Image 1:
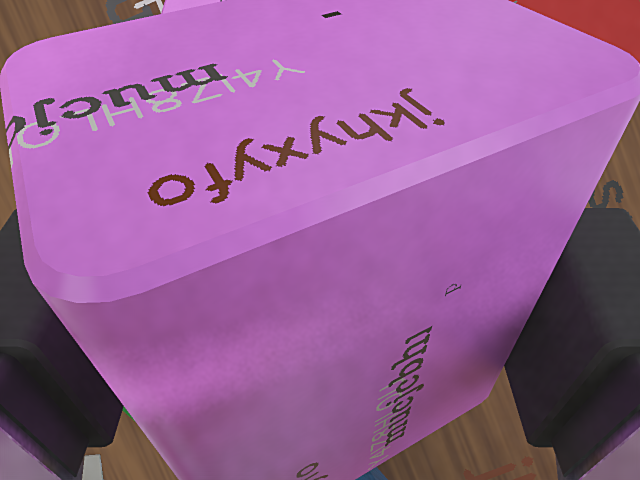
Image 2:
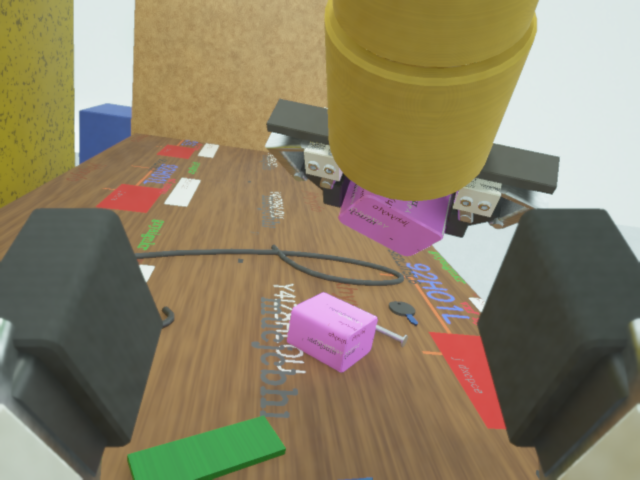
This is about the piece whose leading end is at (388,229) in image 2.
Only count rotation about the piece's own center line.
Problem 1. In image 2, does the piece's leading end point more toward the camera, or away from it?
Toward
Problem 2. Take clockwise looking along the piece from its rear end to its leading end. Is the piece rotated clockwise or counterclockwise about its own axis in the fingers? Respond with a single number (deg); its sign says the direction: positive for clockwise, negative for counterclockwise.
-29
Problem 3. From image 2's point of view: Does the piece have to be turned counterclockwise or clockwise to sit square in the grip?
Counterclockwise
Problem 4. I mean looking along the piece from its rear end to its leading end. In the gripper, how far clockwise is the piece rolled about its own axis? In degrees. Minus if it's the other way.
-29
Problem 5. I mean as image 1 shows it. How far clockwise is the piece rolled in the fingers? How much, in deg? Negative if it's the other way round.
-29
